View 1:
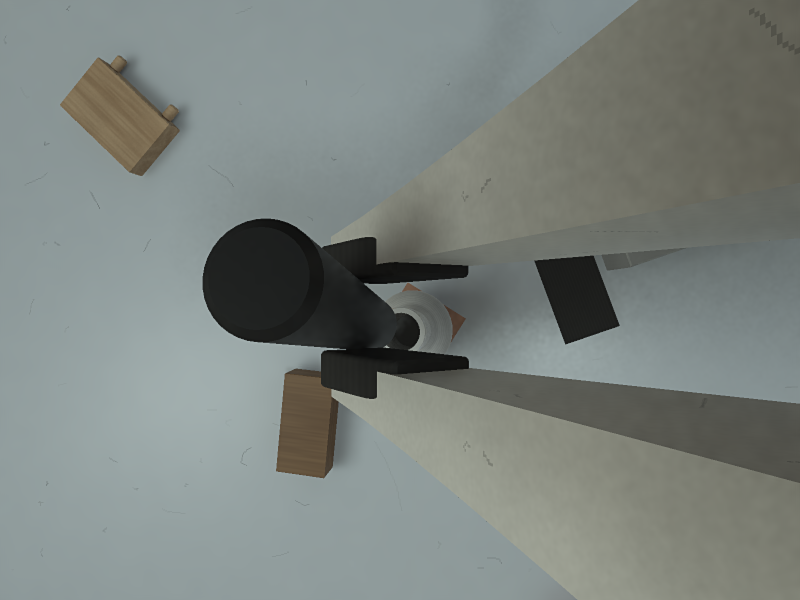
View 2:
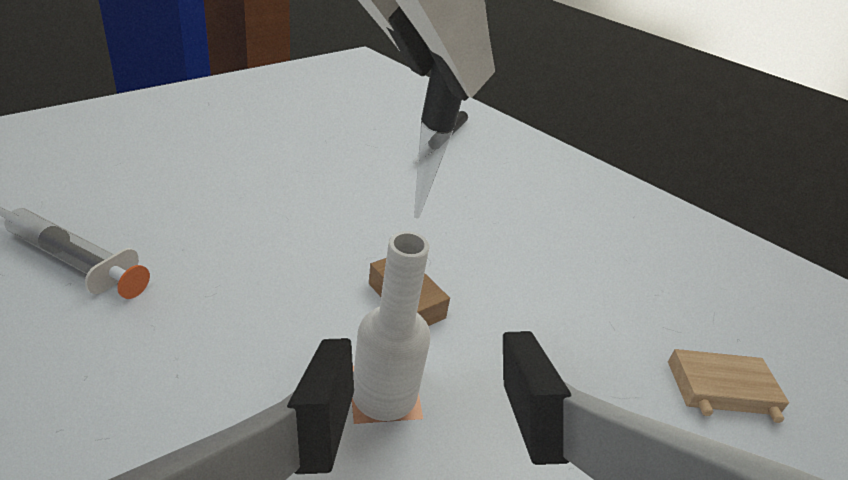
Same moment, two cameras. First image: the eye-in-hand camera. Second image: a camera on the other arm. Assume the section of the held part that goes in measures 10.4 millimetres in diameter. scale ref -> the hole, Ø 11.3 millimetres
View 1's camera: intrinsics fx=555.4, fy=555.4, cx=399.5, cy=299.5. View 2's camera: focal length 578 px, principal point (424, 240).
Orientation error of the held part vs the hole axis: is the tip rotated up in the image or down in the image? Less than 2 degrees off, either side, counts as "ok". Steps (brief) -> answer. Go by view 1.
Tip at (390, 332)
50 mm back along its center line: (361, 320)
If it were straight, that would be at (361, 336)
The difference has a component of 16.1 px up in the image
At about 5.5 px/mm, that's 16.1 / 5.5 = 2.9 mm
Its rear end leans asin(2.9 / 50) = 3° that way, so its tip points down in the image
Final answer: Down

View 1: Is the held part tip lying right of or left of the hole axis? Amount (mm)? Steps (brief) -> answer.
Tip at (390, 332), hole at (400, 332)
Gap along the axis ≈ 11.9 mm
Pushed straight in, it lands at (395, 332)
Its miss has a component of 5.5 px left
Scale that way ≈ 3.4 px/mm
Offset = 5.5 / 3.4 = 1.6 mm
Final answer: 1.6 mm left

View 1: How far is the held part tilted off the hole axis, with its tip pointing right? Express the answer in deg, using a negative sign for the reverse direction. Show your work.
Tip at (390, 332)
50 mm back along its center line: (361, 320)
If it were straight, that would be at (361, 336)
The difference has a component of 0.3 px left
At about 5.44 px/mm, that's 0.3 / 5.44 = 0.1 mm
Its rear end leans asin(0.1 / 50) = 0° that way
Final answer: 0
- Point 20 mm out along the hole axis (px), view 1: (393, 333)
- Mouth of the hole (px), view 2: (409, 243)
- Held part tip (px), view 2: (416, 216)
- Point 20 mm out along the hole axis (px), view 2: (416, 199)
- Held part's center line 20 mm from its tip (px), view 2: (427, 171)
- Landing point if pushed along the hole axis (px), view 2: (412, 242)

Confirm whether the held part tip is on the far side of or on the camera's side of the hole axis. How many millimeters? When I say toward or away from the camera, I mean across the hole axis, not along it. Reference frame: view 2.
1.2 mm to the far side

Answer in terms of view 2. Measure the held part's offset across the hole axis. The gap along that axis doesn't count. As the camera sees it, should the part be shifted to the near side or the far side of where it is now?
the near side

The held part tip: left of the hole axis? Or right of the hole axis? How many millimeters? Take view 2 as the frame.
1.1 mm right

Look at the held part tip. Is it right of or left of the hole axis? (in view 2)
Right
